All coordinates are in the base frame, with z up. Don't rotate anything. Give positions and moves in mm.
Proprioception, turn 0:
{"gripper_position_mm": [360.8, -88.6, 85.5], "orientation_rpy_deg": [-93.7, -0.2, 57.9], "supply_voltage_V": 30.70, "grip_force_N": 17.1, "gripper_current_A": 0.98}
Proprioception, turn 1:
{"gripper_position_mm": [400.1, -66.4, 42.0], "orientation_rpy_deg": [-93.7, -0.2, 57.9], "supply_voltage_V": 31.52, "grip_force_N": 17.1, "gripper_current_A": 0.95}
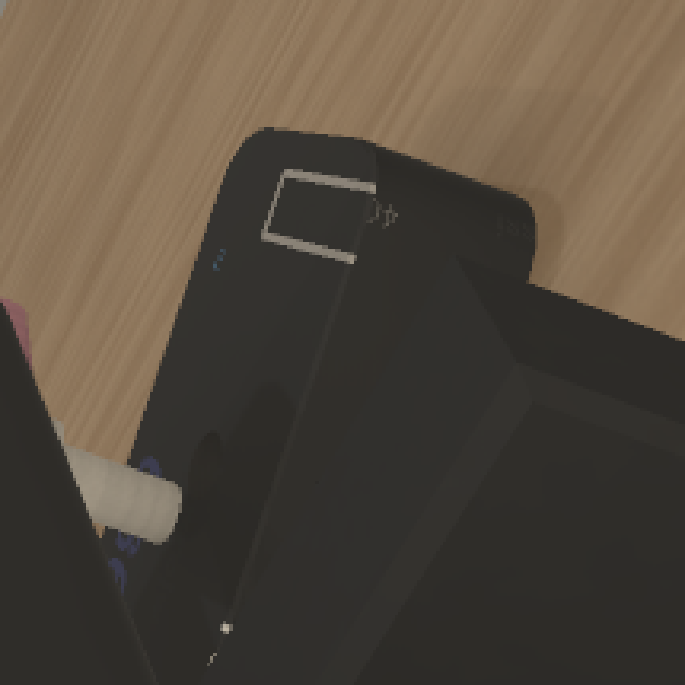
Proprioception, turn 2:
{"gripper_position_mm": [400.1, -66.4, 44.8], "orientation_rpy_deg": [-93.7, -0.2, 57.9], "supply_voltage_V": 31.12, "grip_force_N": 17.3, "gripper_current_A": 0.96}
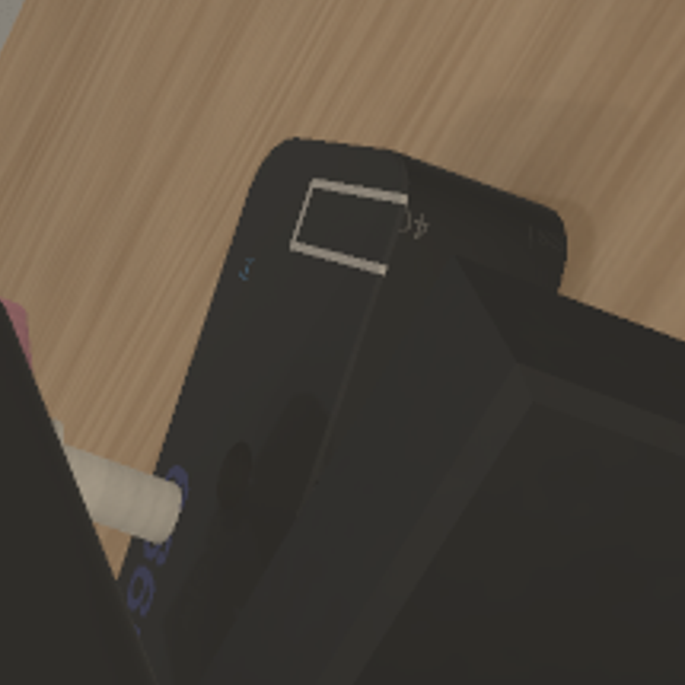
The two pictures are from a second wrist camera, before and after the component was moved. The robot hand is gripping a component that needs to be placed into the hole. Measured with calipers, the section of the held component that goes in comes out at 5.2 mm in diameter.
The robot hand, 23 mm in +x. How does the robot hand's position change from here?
[23.0, 0.0, 0.0]
